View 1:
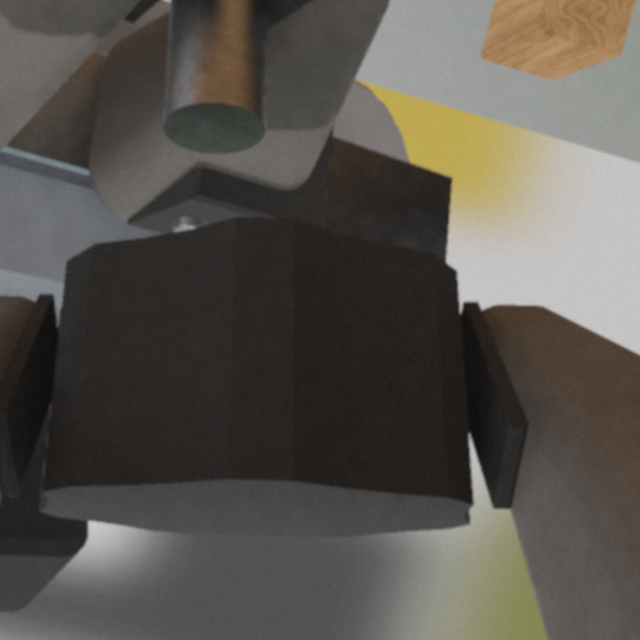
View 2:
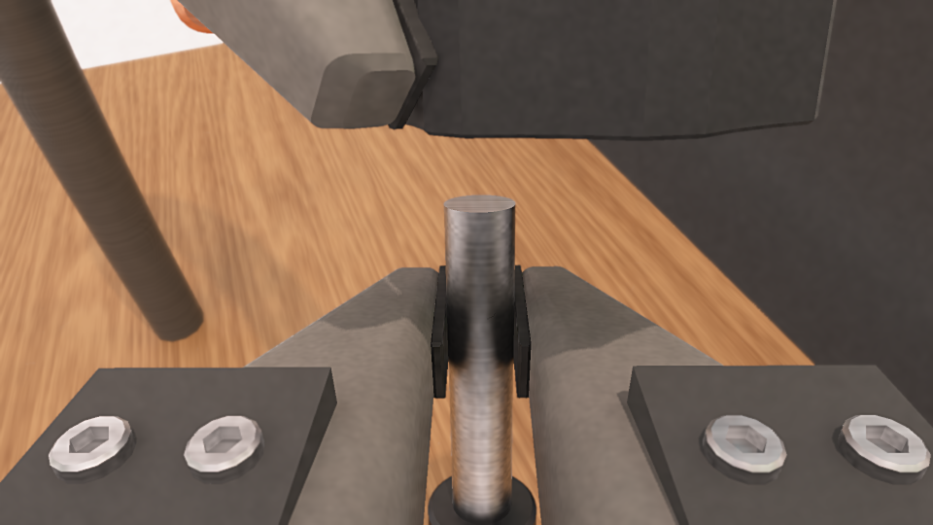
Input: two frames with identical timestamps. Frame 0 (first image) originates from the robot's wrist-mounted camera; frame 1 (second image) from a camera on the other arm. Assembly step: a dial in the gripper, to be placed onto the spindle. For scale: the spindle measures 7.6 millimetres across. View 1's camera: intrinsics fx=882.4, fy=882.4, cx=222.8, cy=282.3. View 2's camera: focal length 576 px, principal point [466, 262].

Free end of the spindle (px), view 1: [214, 129]
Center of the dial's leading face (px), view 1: [257, 304]
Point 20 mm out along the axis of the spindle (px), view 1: [204, 395]
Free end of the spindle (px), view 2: [479, 203]
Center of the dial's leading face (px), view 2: [589, 117]
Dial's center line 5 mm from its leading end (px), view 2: [591, 55]
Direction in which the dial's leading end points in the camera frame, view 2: [0.03, 0.95, 0.32]
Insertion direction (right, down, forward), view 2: [0.02, 0.94, 0.34]
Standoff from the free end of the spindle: 0.95 cm
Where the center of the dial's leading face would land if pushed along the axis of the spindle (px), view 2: [583, 223]
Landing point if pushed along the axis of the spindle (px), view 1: [259, 200]

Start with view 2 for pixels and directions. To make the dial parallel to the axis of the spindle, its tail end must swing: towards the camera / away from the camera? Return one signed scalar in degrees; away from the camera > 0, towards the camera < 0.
-1

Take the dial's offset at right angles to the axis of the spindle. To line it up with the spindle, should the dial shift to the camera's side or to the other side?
the other side

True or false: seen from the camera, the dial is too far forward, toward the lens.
True

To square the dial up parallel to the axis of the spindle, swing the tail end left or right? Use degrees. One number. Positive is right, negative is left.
1

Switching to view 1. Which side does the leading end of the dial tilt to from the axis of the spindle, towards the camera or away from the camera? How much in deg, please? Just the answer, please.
Away, 1 degree

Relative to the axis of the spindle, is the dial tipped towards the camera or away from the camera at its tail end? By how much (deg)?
Towards, 1 degree
